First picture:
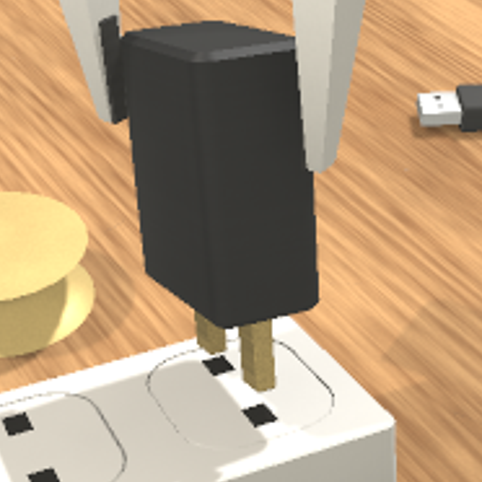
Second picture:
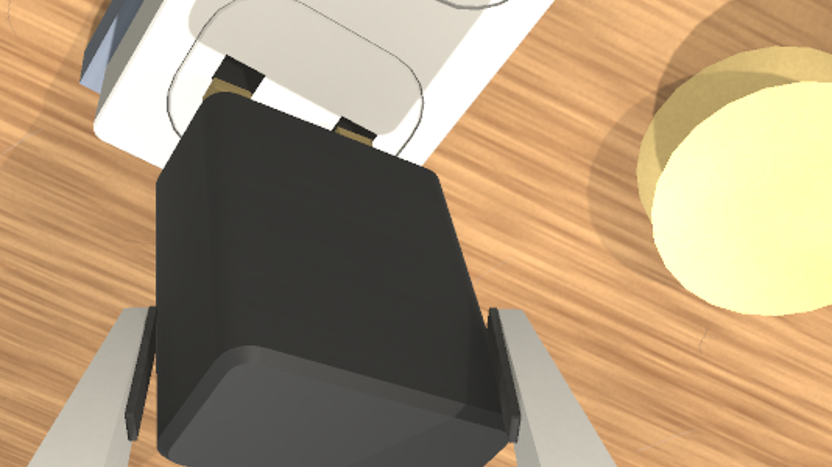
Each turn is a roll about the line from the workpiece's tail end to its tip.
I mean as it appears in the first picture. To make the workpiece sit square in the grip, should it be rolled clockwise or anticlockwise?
anticlockwise
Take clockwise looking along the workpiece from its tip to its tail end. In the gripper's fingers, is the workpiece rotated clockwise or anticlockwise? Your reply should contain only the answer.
anticlockwise
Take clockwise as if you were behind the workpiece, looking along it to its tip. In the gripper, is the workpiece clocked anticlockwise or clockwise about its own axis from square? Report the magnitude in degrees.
30° clockwise
